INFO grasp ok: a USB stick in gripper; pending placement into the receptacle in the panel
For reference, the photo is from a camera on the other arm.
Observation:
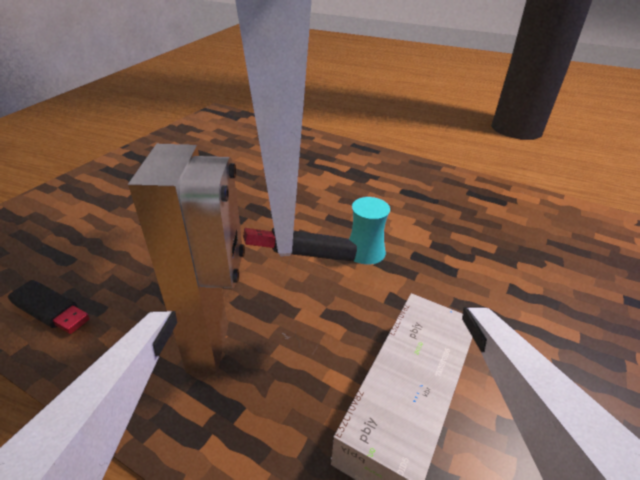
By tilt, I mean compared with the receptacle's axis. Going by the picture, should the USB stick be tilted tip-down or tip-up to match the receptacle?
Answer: tip-down

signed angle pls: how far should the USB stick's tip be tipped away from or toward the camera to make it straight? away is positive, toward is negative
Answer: +17°

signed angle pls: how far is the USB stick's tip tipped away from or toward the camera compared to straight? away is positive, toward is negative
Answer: -17°

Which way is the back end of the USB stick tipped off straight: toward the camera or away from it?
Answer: The back end is tipped away from the camera.

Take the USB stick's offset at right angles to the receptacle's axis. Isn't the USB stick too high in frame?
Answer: Yes

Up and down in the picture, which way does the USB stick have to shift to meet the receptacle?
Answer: Down
